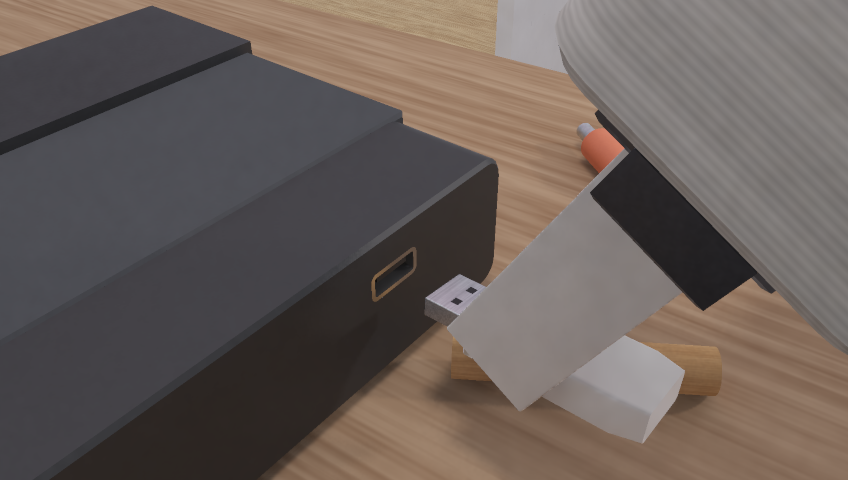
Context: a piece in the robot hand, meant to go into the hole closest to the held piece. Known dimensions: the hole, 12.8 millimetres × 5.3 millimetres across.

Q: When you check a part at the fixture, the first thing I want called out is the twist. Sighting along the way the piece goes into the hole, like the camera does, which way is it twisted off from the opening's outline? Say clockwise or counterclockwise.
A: clockwise
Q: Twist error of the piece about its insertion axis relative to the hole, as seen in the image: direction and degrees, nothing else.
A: clockwise 6.4°
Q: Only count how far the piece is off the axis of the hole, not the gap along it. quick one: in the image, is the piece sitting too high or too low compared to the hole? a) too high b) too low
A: a
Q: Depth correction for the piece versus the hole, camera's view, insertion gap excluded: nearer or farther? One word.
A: nearer
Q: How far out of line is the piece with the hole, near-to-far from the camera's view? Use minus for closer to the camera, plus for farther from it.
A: +1.4 mm
